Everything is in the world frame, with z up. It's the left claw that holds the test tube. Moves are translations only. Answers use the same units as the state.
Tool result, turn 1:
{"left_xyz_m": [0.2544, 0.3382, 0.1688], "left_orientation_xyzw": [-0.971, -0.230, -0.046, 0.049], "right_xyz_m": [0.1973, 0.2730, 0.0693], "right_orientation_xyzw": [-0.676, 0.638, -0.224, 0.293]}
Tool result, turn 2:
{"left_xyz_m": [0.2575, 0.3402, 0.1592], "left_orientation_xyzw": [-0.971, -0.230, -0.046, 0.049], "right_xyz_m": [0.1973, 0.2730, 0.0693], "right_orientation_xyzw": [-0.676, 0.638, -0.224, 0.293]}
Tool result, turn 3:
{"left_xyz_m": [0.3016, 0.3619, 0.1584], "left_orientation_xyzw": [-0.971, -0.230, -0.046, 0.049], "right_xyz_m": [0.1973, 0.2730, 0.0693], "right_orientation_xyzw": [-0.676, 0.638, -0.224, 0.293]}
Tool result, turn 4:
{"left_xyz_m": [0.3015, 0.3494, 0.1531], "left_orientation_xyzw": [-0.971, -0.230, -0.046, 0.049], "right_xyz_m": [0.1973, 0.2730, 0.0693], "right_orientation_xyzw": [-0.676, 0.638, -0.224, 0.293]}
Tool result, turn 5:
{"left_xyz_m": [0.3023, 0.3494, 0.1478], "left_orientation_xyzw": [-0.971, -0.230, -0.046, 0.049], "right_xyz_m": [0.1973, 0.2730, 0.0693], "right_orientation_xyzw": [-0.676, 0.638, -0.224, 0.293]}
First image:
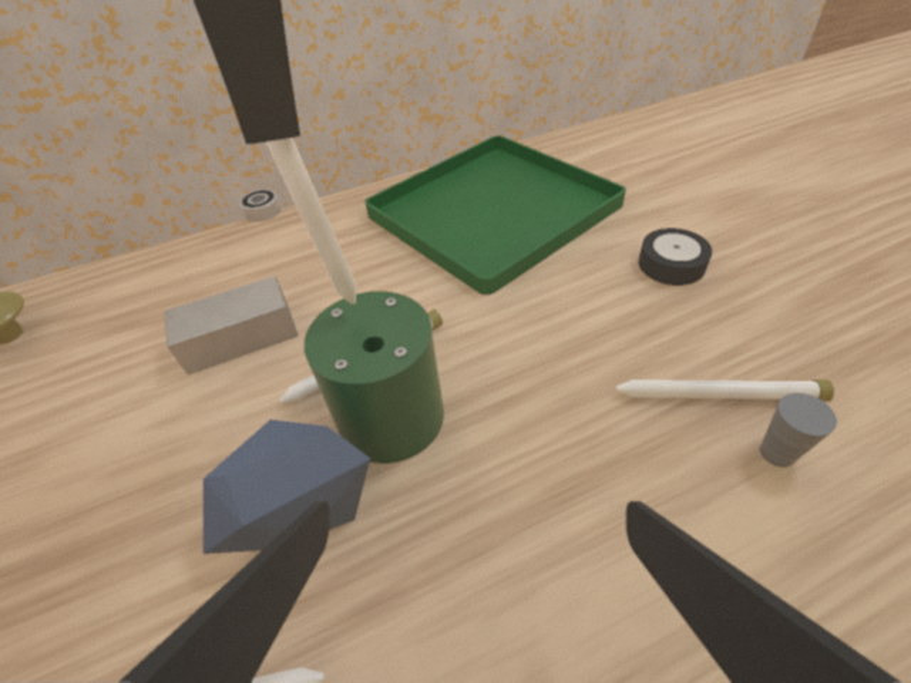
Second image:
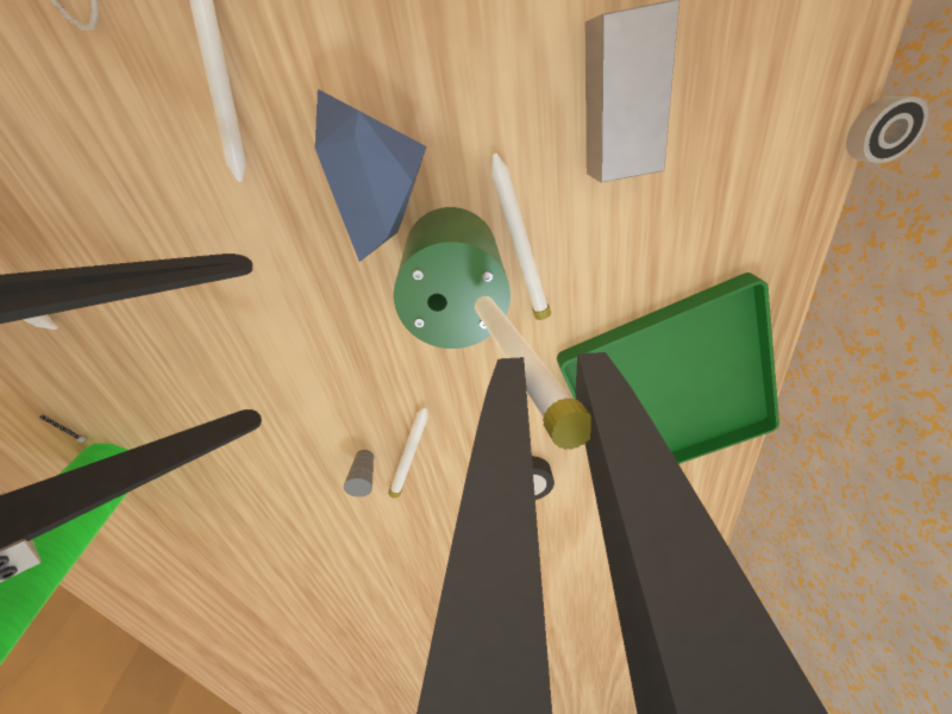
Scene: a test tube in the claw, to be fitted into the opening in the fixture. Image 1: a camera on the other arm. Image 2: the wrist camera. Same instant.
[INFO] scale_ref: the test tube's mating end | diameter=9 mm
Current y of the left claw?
0.3494 m

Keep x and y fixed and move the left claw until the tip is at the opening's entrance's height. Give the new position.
[0.3023, 0.3494, 0.1401]

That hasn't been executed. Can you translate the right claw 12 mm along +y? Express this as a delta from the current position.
[0.0000, 0.0120, 0.0000]
